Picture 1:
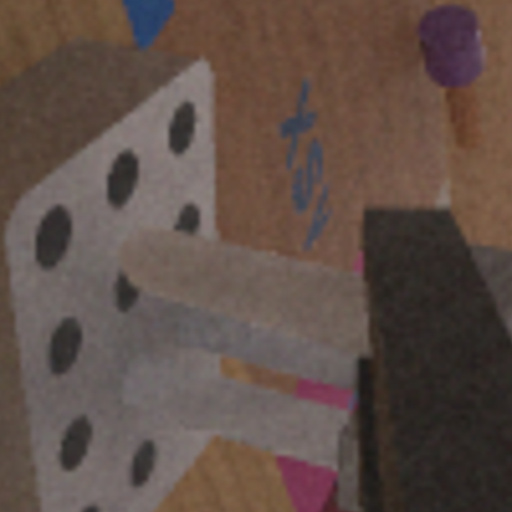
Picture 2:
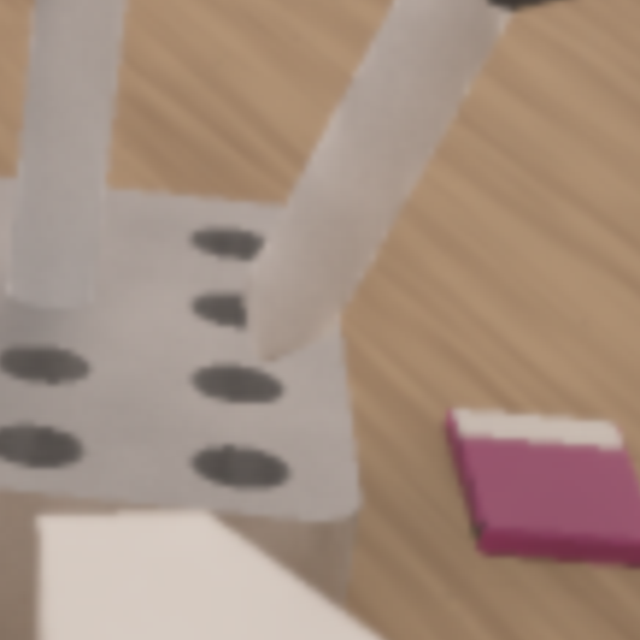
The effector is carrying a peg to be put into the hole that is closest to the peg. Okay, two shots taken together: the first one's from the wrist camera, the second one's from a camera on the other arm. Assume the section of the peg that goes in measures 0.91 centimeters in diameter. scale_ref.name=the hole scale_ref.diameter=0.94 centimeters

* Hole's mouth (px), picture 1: (53, 237)
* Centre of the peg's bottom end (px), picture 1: (124, 251)
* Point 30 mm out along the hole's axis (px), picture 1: (241, 287)
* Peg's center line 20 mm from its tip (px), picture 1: (224, 278)
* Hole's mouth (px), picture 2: (241, 467)
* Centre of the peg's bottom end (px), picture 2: (263, 351)
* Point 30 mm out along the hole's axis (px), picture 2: (283, 159)
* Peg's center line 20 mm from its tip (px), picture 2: (359, 177)
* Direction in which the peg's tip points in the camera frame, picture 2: [-0.36, 0.69, 0.63]
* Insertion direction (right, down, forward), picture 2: [-0.08, 0.87, 0.48]
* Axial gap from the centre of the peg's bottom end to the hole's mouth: 1.23 cm
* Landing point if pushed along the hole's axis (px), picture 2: (246, 474)
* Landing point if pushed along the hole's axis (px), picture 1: (51, 230)
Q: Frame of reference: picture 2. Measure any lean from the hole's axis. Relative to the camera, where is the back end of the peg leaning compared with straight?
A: Toward the camera
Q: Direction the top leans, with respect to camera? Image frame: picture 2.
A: Toward the camera.
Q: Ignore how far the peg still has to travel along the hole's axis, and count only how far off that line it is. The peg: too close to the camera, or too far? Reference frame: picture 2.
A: Too close
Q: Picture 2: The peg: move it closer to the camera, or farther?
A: Farther
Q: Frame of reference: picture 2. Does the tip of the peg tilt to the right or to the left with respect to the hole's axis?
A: Left
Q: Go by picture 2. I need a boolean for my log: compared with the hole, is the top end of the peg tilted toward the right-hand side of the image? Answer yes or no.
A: yes
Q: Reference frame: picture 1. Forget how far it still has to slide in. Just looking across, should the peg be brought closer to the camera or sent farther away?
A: farther away
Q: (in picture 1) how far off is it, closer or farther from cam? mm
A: closer, 1.2 mm
